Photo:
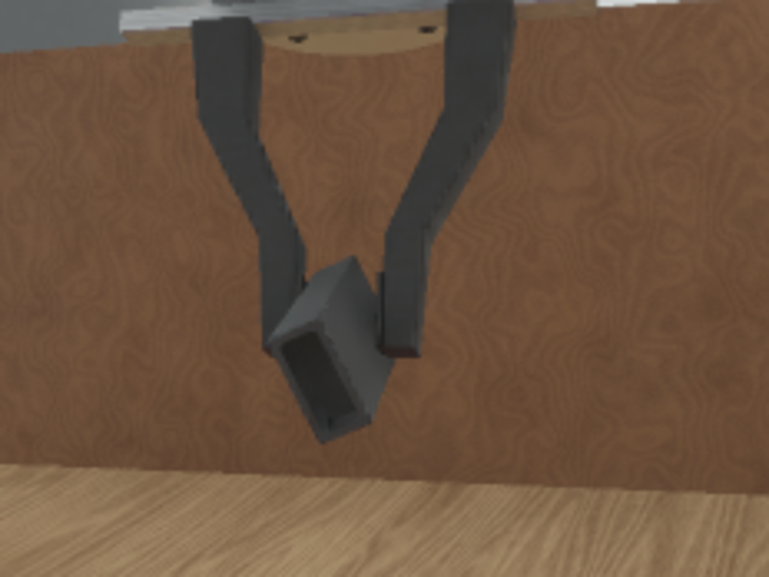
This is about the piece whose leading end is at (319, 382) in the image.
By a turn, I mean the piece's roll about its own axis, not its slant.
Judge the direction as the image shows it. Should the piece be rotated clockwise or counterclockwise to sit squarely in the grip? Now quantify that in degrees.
24° clockwise
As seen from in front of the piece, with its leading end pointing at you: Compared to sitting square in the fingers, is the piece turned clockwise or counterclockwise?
counterclockwise
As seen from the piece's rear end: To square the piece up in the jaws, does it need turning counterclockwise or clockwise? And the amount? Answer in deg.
24° counterclockwise
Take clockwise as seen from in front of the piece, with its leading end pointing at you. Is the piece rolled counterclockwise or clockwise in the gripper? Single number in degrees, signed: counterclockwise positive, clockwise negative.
24
